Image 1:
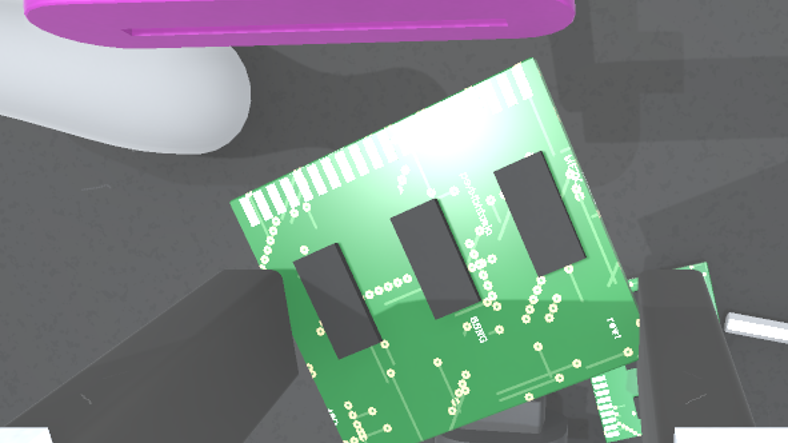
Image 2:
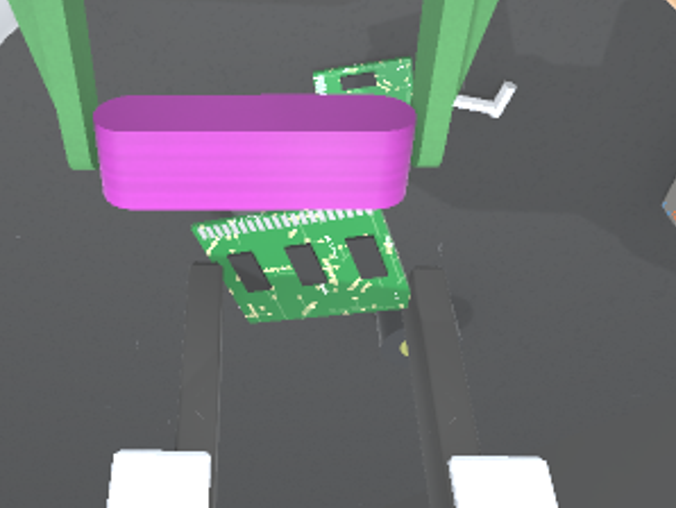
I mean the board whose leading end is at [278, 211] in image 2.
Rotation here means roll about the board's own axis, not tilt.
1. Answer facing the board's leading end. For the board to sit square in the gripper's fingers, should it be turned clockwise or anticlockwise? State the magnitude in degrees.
9 degrees anticlockwise
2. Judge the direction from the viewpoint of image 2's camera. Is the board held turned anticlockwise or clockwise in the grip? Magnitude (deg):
9 degrees clockwise
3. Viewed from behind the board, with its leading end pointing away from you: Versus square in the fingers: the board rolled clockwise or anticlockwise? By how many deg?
9 degrees anticlockwise
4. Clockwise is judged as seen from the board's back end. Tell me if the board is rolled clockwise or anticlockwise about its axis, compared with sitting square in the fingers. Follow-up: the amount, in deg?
9 degrees anticlockwise
